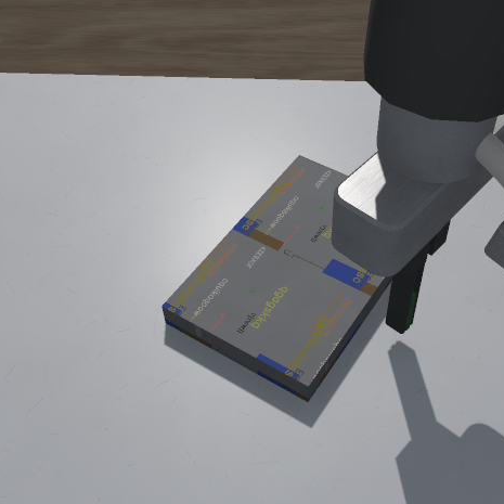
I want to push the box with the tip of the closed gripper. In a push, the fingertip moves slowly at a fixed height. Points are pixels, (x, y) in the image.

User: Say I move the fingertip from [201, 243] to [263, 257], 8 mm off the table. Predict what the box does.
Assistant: It slides along with almost no turn.
